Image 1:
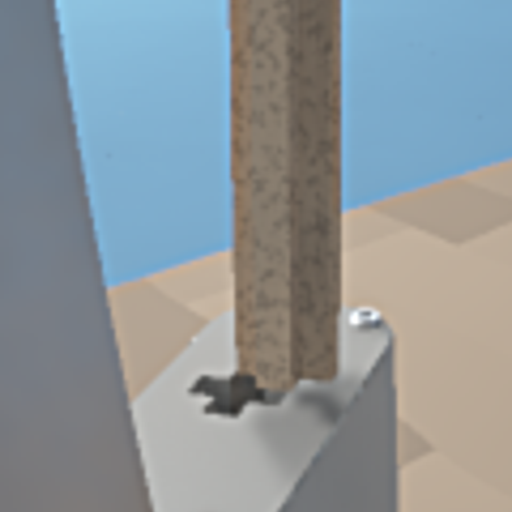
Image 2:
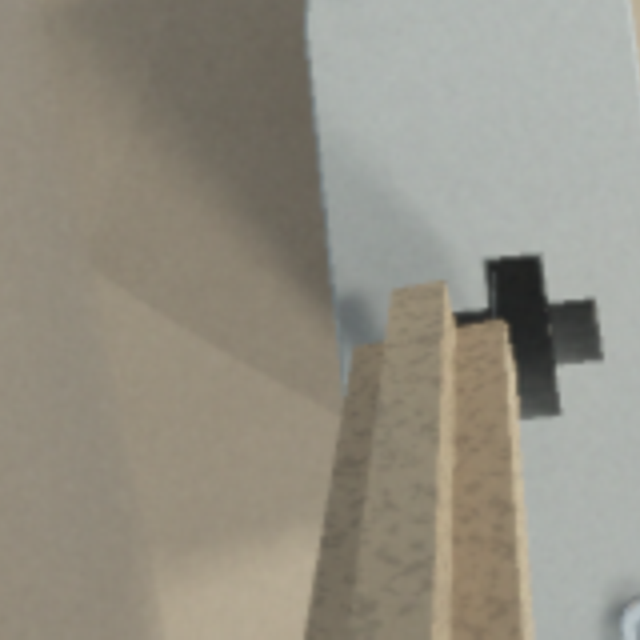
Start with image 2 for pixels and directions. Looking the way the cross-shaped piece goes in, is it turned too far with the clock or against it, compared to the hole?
Against it
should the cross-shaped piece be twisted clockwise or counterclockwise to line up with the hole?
clockwise
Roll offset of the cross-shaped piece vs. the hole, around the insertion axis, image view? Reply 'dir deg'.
ccw 5
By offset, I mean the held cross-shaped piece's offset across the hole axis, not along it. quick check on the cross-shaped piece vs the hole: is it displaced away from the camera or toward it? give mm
away from the camera, 1.0 mm
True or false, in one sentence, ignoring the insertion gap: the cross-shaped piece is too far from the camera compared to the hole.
True, it is too far from the camera.
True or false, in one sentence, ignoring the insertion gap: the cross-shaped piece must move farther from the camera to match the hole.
False, it must not move farther from the camera.
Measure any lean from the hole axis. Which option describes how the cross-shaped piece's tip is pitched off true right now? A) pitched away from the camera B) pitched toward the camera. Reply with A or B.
B
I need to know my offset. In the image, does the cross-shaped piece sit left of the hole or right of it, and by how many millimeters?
Left of it, 7.3 mm
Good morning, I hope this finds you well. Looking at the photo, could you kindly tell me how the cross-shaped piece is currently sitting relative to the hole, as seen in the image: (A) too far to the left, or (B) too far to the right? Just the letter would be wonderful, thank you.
A
